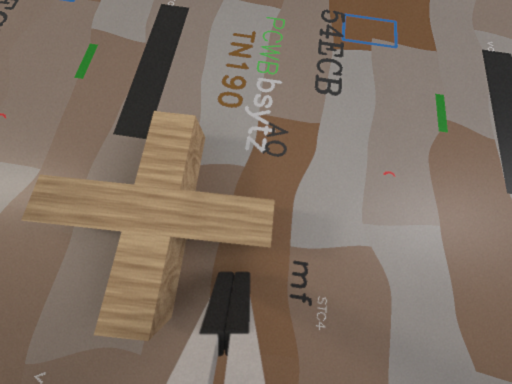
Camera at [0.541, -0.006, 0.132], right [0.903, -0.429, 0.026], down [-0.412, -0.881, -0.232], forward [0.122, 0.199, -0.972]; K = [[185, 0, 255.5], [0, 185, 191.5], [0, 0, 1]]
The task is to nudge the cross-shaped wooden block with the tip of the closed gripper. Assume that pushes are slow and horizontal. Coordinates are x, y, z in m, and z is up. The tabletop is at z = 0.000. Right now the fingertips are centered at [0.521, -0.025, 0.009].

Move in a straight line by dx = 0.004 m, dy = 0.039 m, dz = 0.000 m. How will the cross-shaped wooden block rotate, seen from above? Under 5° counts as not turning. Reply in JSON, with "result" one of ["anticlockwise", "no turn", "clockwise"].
{"result": "anticlockwise"}

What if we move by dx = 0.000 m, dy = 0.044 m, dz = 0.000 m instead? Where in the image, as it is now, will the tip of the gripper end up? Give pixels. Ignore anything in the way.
[207, 214]

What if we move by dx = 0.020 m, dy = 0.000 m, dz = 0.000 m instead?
[263, 264]

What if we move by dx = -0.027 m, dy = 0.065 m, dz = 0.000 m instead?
[157, 203]
